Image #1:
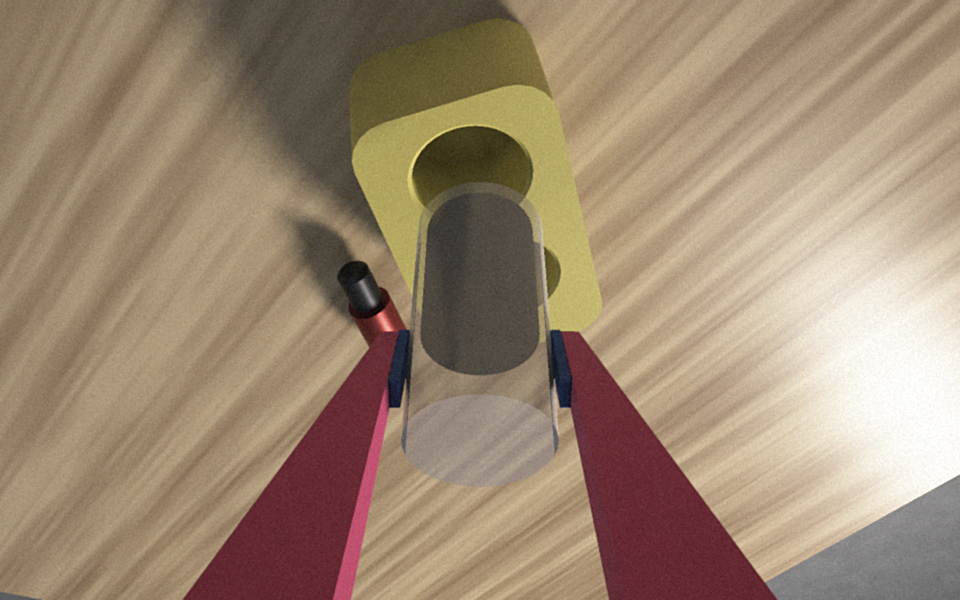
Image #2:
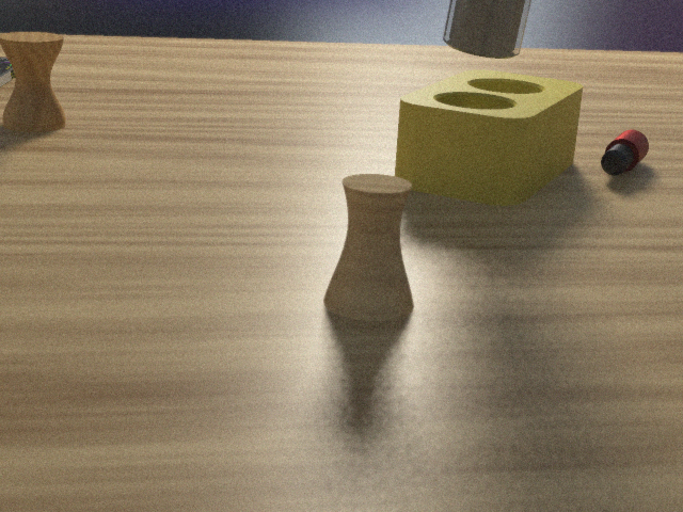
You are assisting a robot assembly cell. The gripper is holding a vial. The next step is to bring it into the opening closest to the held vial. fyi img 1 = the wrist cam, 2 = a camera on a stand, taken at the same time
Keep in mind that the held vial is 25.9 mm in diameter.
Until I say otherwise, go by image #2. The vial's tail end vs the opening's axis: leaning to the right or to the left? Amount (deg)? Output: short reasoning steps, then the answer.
Tip at [480, 48]
10 mm back along its center line: [486, 18]
If it were straight, that would be at [483, 18]
The difference has a component of 3.3 px to the right
At about 3.06 px/mm, that's 3.3 / 3.06 = 1.1 mm
Its tail end leans asin(1.1 / 10) = 6° that way, so its tip points to the left
=> right, 6 degrees
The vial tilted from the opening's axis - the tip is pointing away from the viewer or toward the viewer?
away
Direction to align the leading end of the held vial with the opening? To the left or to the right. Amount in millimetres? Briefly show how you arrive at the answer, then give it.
Tip at [480, 48], opening at [475, 100]
Gap along the axis ≈ 17.6 mm
Pushed straight in, it lands at [475, 100]
Its miss has a component of 0.5 px to the right
Scale that way ≈ 2.98 px/mm
Offset = 0.5 / 2.98 = 0.2 mm
=> left, 0.2 mm
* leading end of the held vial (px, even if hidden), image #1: [479, 228]
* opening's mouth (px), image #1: [470, 178]
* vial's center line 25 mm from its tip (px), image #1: [479, 314]
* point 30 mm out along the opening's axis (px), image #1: [488, 268]
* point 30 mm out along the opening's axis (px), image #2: [483, 10]
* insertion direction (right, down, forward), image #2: [-0.06, 0.94, 0.33]
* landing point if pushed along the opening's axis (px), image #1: [470, 178]
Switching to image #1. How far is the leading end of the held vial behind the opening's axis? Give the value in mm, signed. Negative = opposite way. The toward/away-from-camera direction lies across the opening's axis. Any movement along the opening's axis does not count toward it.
0.0
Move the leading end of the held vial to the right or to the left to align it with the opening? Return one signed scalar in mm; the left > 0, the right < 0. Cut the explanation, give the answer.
-0.2
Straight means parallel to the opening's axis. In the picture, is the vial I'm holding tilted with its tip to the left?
No
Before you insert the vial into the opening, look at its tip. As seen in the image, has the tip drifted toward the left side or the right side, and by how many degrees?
The right side, 7 degrees
